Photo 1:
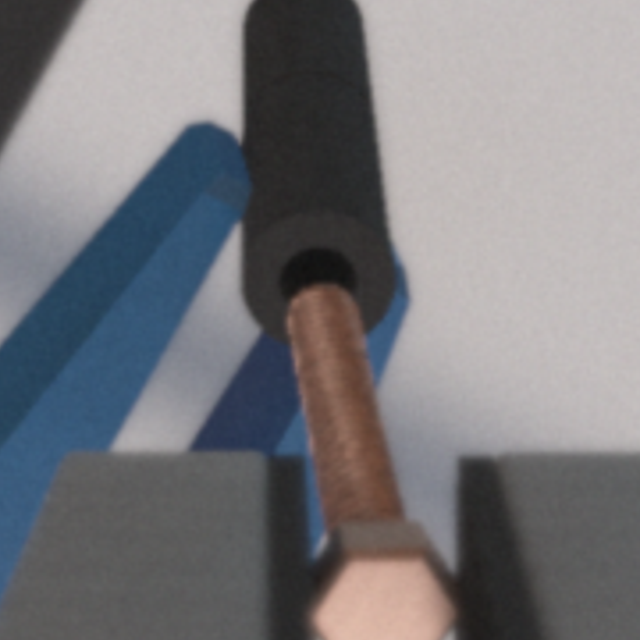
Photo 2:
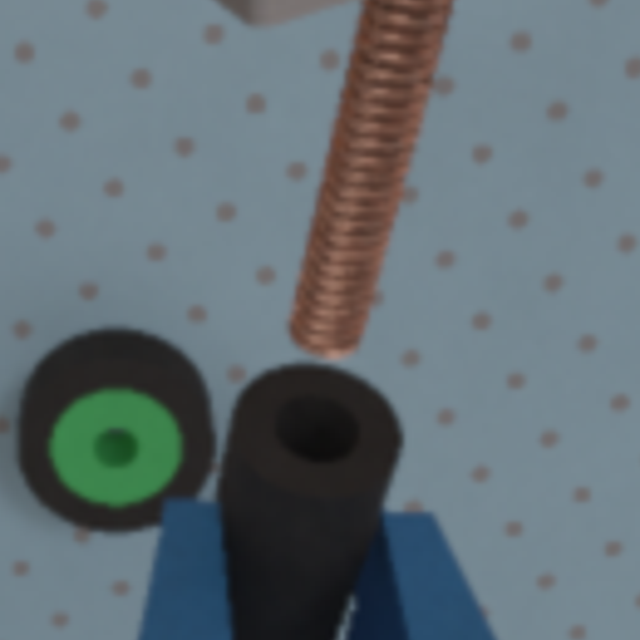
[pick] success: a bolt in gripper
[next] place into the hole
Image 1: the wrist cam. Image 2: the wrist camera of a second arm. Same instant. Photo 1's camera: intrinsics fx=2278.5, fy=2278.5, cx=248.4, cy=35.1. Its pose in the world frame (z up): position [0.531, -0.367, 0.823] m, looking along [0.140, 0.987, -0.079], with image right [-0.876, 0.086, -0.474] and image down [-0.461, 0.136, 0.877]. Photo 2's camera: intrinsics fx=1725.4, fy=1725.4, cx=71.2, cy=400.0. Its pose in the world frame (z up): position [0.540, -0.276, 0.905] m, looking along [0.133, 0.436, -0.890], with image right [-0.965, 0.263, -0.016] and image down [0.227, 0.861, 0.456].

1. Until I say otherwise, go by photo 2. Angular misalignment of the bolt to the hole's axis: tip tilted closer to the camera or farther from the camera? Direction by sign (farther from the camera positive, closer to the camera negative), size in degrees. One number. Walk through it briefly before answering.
If it were straight, the bolt would be seen about 43° from end-on
It's seen about 48° from end-on
Its back end leans 48 - 43 = 5° farther from the camera, so its tip points closer to the camera
Answer: -5
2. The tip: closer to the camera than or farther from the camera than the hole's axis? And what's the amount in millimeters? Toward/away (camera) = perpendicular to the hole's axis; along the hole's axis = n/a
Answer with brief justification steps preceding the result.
Photo 2: tip at [324, 334], hole at [316, 428]
Photo 1: tip at [322, 314], hole at [318, 282]
Let g be the gap along the axis, d the offset away from photo 2's camera, and s the offset to the right in photo 2
s ≈ -0.9 mm
In photo 2 it looks 4.7 mm out along the axis: 0.64 g + 0.77 d + 0.01 s = 4.7
In photo 1 it looks 1.8 mm out along the axis: 0.47 g - 0.58 d + 0.66 s = 1.8
Solving: g = 6.2 mm, d = 0.9 mm
Answer: 0.9 mm farther
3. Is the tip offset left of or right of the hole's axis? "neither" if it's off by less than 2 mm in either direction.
neither
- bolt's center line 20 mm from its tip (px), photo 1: [359, 491]
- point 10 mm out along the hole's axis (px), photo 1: [323, 367]
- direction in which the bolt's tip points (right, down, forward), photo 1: [-0.06, -0.31, 0.95]
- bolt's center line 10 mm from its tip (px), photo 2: [362, 182]
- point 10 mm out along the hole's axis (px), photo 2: [350, 302]
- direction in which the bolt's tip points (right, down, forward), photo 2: [-0.08, 0.69, 0.72]
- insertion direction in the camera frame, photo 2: [-0.06, 0.63, 0.77]
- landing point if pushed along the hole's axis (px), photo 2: [304, 411]
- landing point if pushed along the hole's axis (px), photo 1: [319, 262]
